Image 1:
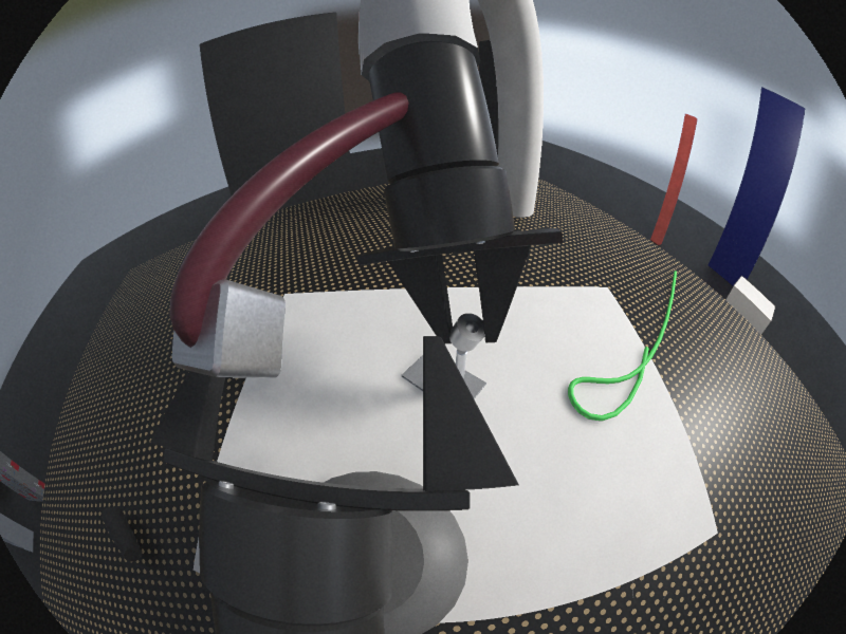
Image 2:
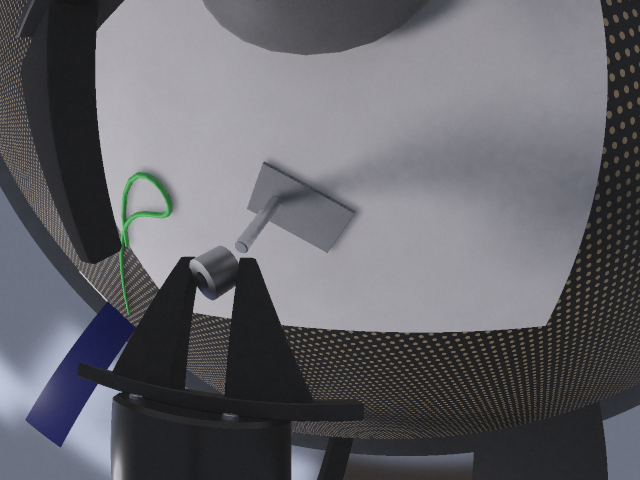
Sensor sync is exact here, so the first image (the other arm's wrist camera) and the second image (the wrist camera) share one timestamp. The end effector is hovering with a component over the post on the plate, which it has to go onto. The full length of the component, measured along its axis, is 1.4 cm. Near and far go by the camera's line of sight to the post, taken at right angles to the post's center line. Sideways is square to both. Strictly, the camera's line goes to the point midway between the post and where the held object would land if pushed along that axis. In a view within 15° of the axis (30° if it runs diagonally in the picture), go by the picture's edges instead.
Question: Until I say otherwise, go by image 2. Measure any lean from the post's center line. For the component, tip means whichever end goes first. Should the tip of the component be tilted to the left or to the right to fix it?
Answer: The tip should be tilted to the left.

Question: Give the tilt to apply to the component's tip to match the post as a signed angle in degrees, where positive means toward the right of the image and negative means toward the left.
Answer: -20.6°
